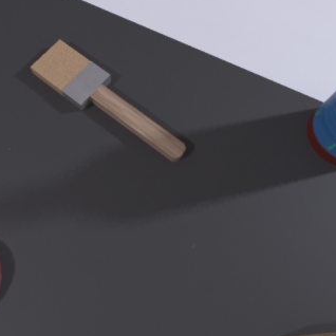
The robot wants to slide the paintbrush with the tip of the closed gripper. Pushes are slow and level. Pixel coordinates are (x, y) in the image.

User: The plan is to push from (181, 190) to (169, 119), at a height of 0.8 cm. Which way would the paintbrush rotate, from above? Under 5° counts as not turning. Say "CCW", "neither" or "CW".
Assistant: CCW
